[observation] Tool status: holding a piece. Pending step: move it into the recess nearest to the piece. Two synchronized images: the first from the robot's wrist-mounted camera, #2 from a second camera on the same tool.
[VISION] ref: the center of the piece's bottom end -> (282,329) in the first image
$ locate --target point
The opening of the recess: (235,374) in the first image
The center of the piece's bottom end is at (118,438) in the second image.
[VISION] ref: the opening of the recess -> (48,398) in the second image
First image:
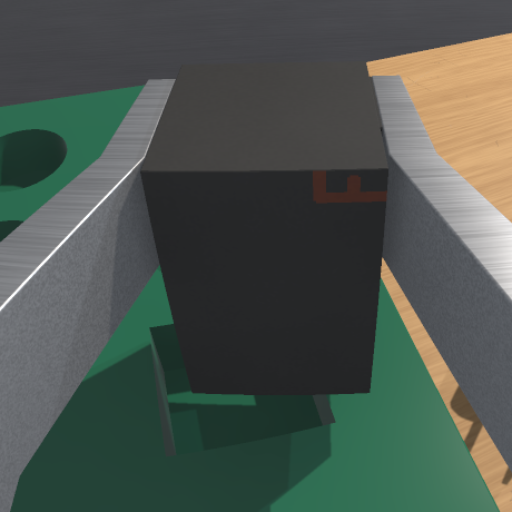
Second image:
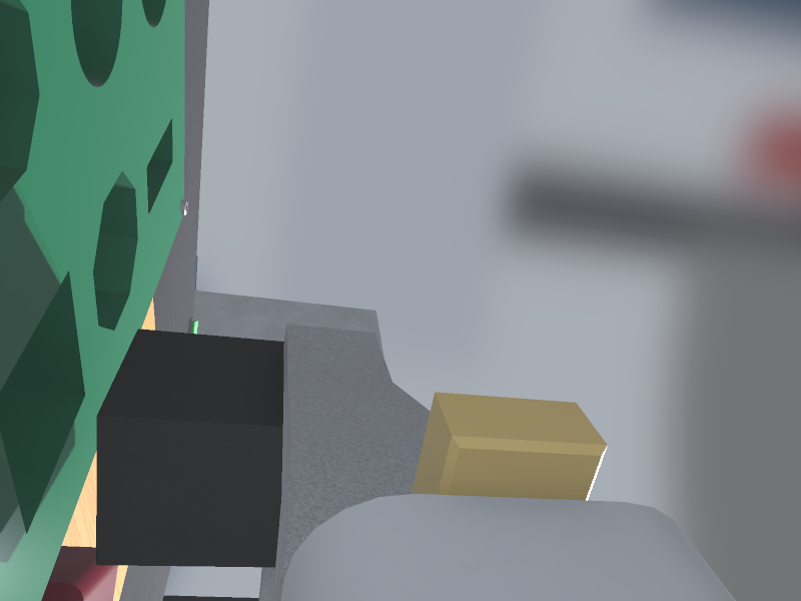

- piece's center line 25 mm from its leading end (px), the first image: (276,245)
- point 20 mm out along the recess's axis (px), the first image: (224,320)
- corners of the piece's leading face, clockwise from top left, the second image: (137,328), (133,455), (96,565), (96,415)
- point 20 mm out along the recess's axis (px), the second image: (155,407)
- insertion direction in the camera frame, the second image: [-0.98, -0.11, -0.18]
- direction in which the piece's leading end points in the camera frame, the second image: [-0.97, -0.10, -0.22]
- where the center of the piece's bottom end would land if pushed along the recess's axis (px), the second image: (57,434)
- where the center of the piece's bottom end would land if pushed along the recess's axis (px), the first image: (284,360)

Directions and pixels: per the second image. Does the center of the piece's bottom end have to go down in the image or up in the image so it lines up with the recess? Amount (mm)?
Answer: 7.0 mm up

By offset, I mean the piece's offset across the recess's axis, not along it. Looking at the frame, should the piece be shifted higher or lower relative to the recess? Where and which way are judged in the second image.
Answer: Higher

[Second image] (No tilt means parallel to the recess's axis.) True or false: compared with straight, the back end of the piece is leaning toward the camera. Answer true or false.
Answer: false

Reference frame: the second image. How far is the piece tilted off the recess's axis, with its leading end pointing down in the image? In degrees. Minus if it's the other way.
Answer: 0.9

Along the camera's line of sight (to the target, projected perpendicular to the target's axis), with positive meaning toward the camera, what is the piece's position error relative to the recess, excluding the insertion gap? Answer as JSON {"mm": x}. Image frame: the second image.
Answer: {"mm": -9.6}

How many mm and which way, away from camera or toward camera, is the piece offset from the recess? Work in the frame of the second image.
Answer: 9.6 mm away from the camera.

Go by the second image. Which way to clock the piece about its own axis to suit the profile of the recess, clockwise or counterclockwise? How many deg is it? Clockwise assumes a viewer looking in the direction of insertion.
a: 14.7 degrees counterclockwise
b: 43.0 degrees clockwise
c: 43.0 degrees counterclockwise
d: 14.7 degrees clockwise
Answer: a

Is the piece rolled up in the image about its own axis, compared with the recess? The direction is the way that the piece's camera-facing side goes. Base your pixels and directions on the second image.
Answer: yes
